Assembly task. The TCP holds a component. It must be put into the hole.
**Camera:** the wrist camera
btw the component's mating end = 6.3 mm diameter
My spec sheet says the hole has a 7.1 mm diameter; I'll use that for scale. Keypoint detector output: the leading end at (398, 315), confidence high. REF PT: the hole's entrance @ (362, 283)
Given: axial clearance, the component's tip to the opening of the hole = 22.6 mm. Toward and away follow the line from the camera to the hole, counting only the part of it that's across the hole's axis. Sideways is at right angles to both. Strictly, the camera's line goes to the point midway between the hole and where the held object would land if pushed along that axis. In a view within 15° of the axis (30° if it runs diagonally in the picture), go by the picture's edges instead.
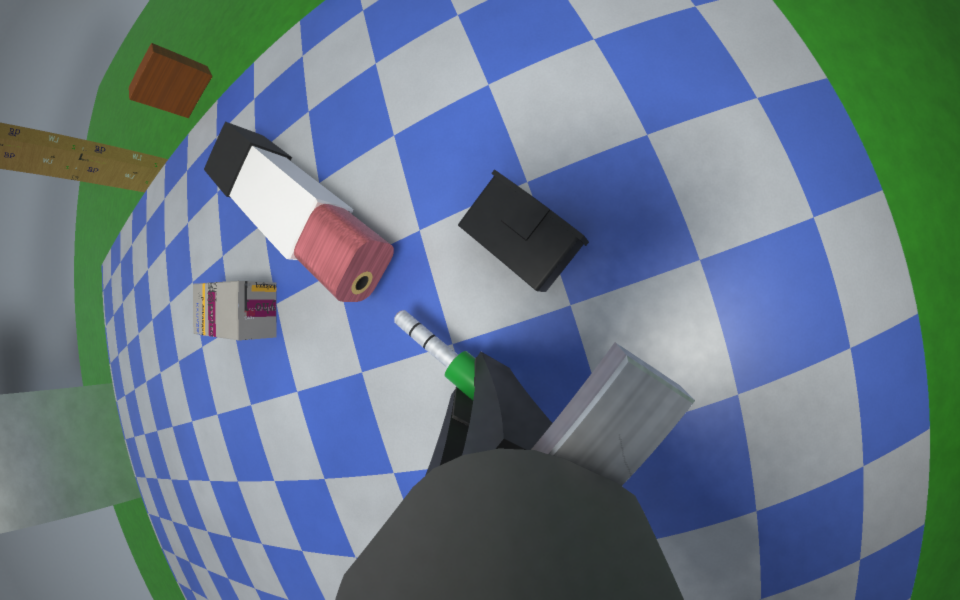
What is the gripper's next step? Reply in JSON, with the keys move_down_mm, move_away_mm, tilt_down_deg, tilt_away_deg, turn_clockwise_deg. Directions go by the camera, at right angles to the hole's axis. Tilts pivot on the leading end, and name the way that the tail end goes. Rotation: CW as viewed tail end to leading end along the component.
{"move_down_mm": 0.0, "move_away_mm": 0.0, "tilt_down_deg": 0, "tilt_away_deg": 0, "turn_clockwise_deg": 0}
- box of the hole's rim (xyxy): [355, 275, 368, 290]
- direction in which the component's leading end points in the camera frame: [-0.76, -0.57, 0.32]
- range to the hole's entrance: 16.5 cm
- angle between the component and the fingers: 63°
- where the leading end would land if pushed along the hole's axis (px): (362, 283)
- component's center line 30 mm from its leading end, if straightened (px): (455, 364)
